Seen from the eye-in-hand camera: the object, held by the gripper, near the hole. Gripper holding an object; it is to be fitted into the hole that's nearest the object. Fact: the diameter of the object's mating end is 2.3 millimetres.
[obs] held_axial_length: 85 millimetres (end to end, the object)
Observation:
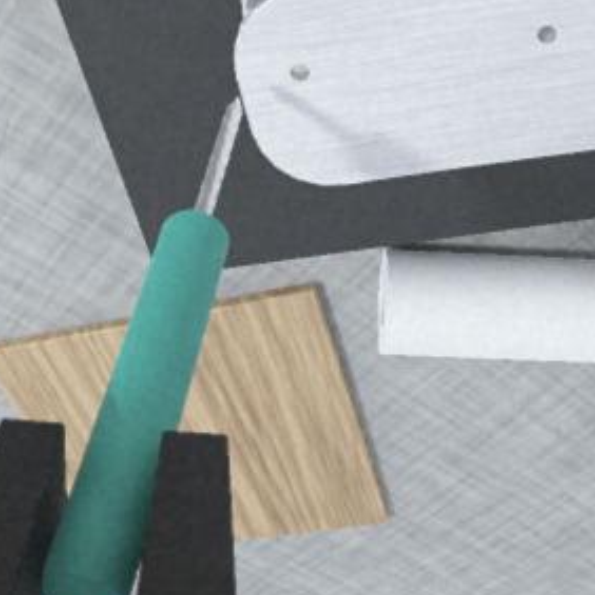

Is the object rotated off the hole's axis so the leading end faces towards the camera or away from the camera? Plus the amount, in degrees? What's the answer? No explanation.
4° towards

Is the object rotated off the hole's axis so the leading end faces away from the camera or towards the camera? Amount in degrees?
4° towards

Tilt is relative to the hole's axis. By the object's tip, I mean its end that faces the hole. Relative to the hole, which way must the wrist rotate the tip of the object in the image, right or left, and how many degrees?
Left, 5 degrees

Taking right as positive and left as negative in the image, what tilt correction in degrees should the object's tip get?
-5°
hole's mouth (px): (299, 72)
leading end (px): (238, 98)
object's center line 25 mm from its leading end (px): (206, 202)
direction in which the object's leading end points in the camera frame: [0.25, -0.70, 0.67]
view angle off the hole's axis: 28°
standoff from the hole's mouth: 7.9 mm
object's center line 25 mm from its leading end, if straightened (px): (225, 194)
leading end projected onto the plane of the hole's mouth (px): (241, 73)
